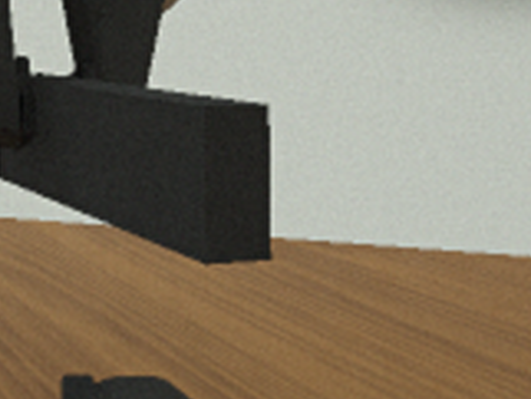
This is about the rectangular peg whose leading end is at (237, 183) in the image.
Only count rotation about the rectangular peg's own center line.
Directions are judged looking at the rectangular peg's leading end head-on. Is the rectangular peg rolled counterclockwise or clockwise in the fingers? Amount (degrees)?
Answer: counterclockwise, 6°
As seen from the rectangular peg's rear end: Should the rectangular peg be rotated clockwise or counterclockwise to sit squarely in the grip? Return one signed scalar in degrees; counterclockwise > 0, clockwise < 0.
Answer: 6
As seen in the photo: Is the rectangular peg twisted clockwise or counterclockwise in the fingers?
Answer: counterclockwise
